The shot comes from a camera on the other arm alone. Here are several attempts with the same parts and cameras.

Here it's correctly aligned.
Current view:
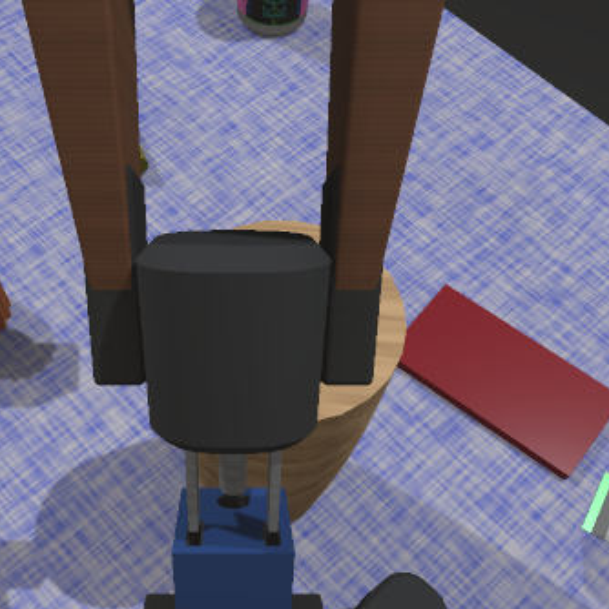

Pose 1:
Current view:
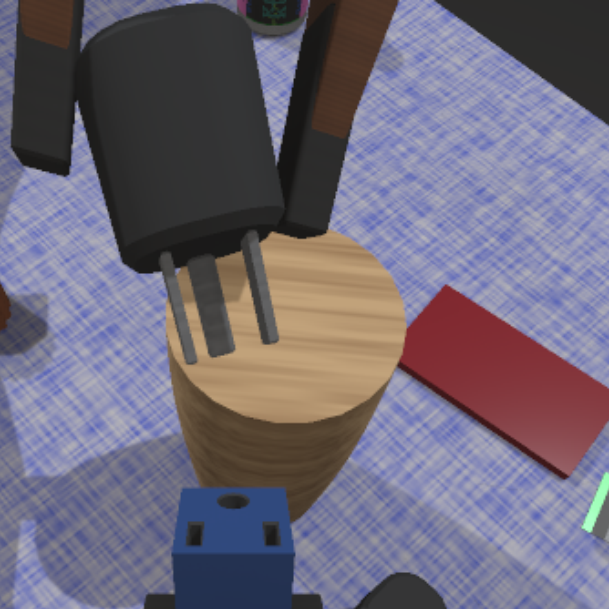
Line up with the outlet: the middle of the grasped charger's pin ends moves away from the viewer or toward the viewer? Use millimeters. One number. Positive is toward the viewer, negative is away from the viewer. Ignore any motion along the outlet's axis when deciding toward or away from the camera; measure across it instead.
9.9

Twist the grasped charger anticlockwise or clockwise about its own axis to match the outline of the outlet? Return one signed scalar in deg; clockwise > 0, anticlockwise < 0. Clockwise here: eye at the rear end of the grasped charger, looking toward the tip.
10.0

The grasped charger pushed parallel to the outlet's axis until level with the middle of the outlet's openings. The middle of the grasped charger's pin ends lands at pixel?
(228, 490)

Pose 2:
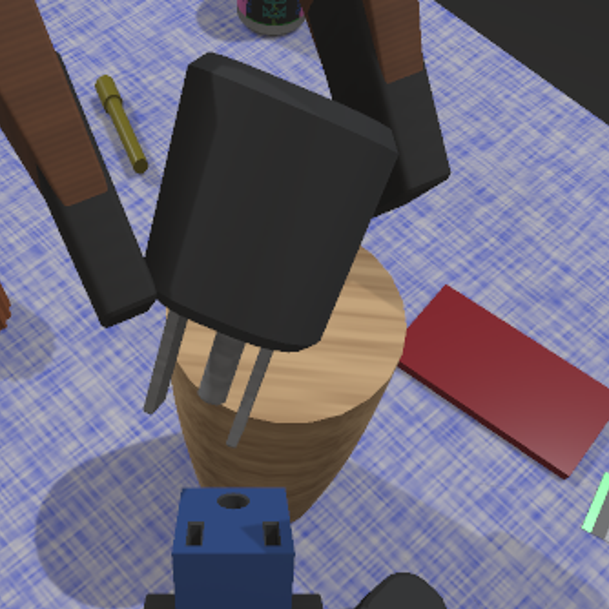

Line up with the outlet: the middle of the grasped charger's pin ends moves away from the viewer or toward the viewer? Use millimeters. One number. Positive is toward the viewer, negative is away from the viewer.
-0.1

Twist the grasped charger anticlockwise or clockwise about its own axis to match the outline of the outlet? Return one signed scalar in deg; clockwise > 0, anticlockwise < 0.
-11.4

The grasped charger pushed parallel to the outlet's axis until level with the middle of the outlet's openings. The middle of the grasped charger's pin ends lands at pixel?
(205, 518)

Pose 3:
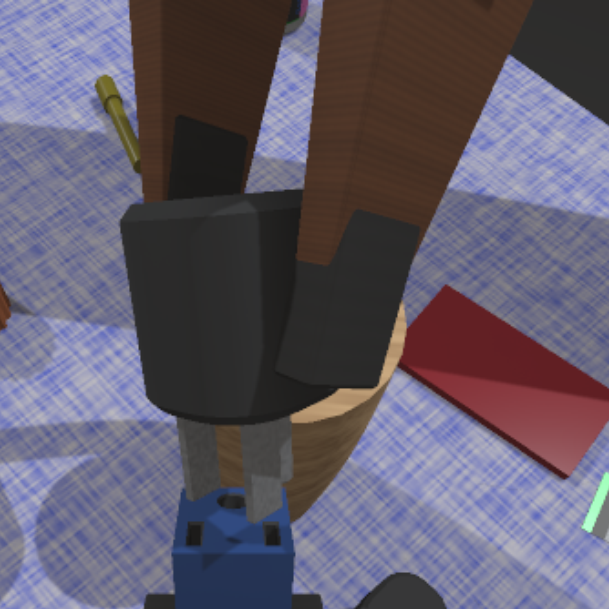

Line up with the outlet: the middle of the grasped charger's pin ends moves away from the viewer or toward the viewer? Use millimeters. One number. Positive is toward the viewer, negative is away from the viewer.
-4.8

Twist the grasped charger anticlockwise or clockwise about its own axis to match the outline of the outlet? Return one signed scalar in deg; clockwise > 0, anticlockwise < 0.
-42.5

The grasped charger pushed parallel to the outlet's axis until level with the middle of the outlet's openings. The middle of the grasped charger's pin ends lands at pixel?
(254, 532)

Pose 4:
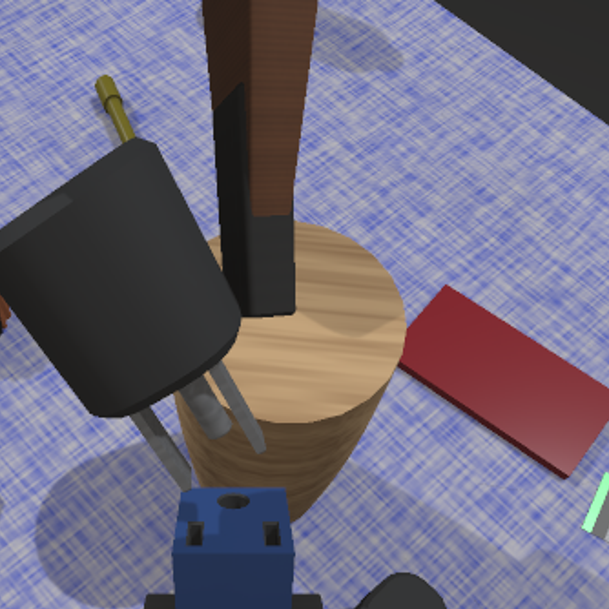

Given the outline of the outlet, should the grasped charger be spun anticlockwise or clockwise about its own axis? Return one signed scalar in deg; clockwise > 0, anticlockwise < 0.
2.7

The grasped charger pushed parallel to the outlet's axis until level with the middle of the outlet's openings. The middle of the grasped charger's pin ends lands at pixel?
(223, 517)

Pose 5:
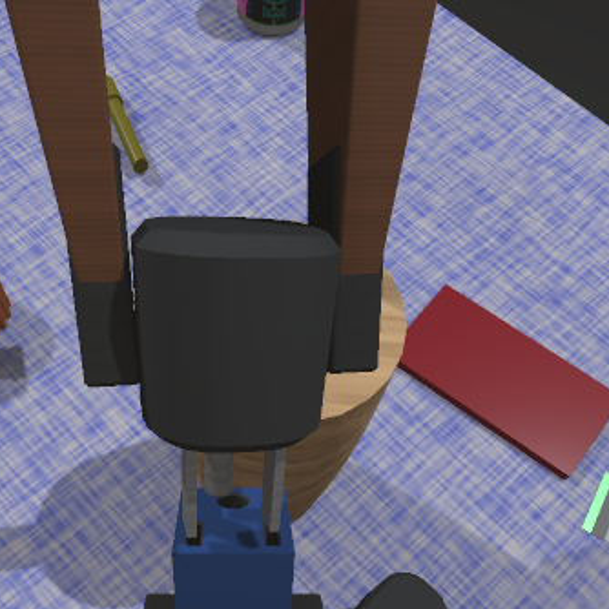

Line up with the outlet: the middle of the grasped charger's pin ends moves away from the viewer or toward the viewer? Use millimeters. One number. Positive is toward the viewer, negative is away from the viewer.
-4.2

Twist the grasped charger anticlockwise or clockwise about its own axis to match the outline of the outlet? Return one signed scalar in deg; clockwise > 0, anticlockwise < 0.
10.5

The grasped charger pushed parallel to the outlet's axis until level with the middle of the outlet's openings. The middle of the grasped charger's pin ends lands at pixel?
(224, 530)

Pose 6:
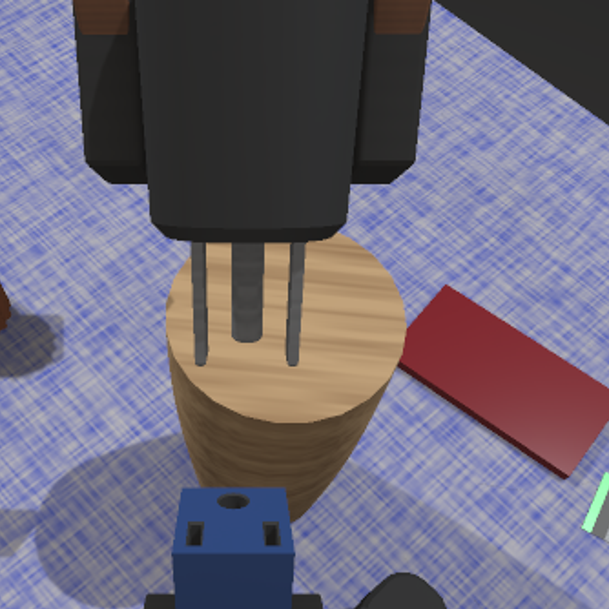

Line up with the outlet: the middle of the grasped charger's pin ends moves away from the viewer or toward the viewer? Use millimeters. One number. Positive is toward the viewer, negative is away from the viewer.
2.0

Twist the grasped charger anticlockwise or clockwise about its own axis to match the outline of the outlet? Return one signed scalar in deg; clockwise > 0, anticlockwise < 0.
-1.3

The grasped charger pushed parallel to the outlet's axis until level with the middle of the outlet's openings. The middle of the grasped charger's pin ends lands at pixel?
(244, 511)
